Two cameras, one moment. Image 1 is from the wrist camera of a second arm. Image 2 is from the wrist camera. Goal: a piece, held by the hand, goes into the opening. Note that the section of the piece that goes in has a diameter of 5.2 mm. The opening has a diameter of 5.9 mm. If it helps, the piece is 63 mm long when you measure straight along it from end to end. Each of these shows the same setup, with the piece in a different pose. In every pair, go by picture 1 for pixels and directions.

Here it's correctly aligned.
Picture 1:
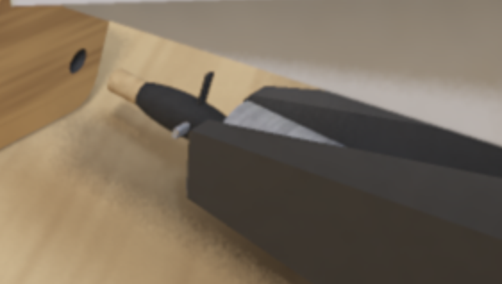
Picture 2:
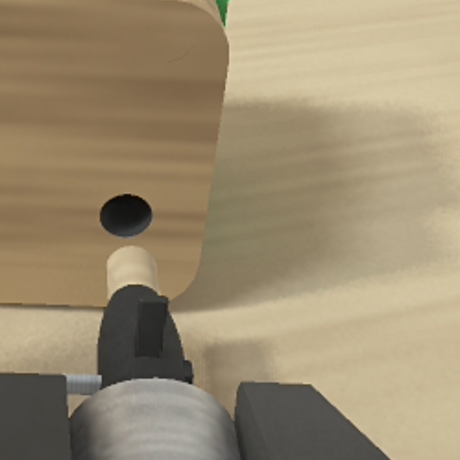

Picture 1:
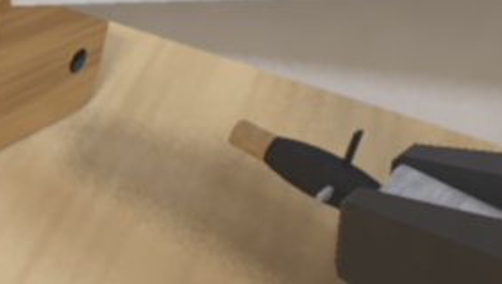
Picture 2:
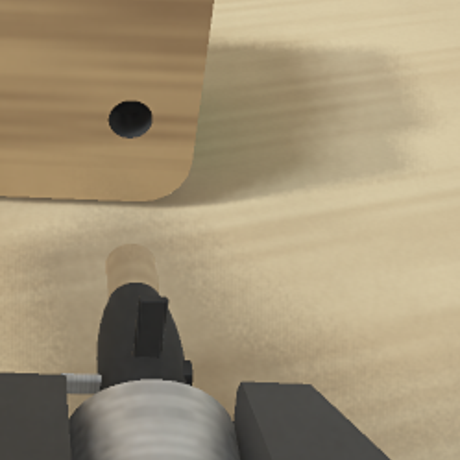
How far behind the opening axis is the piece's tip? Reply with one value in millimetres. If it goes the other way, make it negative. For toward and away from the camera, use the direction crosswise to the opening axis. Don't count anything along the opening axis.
-4

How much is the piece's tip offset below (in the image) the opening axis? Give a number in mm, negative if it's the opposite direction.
-2

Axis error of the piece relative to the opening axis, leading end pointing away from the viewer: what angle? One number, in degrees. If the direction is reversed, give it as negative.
-1
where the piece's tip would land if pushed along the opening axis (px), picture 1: (73, 50)

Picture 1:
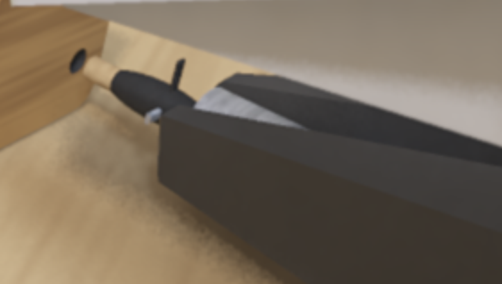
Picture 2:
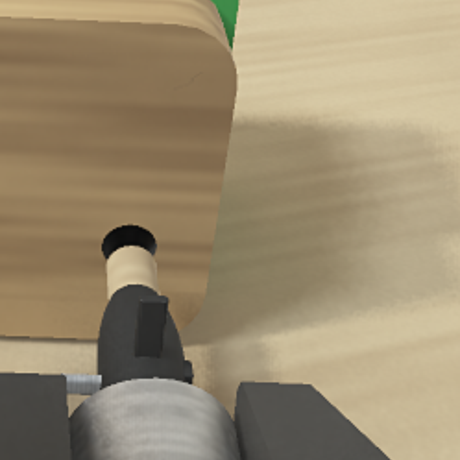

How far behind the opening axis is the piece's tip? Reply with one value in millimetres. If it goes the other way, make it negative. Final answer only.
0

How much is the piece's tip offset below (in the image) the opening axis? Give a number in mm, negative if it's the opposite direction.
0

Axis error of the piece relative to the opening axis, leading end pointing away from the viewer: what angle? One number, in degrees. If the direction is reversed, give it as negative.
0
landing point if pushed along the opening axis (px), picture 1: (78, 61)

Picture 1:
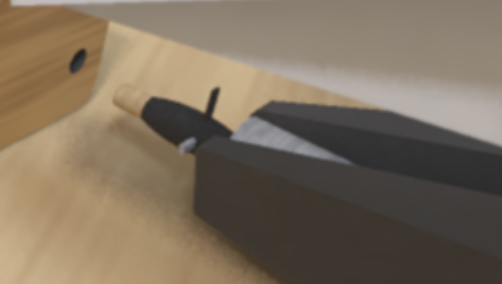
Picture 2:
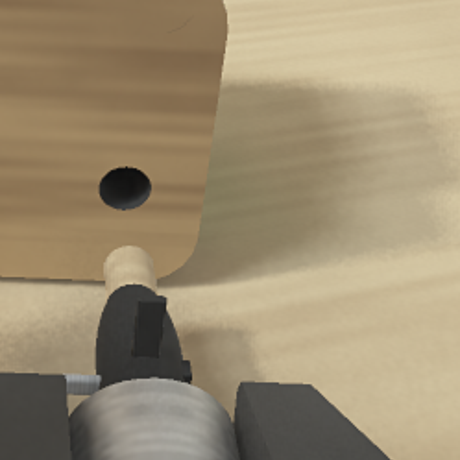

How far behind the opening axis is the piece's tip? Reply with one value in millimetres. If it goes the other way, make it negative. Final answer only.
1

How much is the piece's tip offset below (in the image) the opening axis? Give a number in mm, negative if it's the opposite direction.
2

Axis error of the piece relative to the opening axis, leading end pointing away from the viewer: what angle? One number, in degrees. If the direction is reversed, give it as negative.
0
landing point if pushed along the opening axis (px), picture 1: (75, 71)
